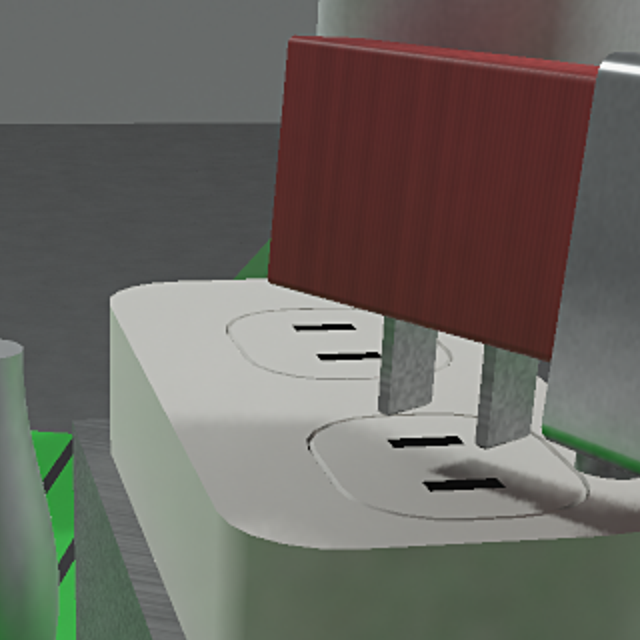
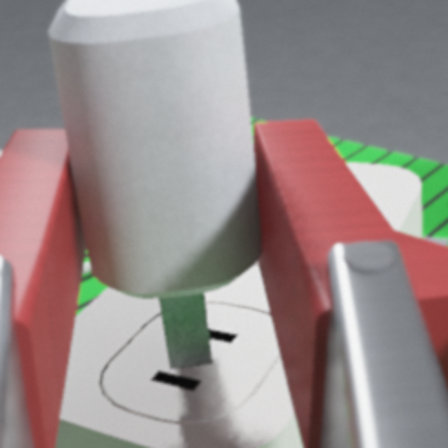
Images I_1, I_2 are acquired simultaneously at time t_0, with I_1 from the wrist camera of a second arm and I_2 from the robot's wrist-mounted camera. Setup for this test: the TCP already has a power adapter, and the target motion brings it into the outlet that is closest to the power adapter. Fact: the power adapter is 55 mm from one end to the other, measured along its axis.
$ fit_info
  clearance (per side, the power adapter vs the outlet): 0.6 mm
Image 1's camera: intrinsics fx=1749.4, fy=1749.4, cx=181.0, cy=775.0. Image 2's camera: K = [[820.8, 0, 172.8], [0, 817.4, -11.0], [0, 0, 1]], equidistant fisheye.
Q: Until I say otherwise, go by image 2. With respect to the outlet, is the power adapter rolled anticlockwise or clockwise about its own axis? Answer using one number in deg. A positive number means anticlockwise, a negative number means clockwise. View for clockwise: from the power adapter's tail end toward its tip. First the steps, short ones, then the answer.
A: Across its tip, its midline runs from (169, 342) to (210, 338)
Matched to the outlet, that would run from (171, 336) to (208, 344)
So it's rolled about 31° anticlockwise
=> 31
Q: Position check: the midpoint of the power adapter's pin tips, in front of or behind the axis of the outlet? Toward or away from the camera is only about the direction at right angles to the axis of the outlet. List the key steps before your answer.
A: Image 2: tip at (189, 340), outlet at (195, 357)
Image 1: tip at (452, 425), outlet at (444, 462)
Let g be the gap along the axis, d the offset away from image 2's camera, and s the offset to the right in image 2
s ≈ -0.5 mm
In image 2 it looks 2.7 mm out along the axis: 0.8 g + 0.61 d = 2.7
In image 1 it looks 0.5 mm across the axis (right is positive): -0.78 d + 0.62 s = 0.5
Solving: g = 4.2 mm, d = -1.0 mm
=> In front
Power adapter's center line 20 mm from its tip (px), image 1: (471, 215)
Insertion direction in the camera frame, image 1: [-0.01, 0.87, 0.49]
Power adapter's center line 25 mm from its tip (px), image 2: (169, 197)
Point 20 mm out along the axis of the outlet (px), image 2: (180, 249)
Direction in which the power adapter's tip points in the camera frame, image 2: [0.12, 0.97, 0.20]
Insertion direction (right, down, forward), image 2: [0.12, 0.97, 0.20]
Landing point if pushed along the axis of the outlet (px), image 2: (192, 361)
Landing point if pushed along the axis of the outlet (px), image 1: (448, 466)
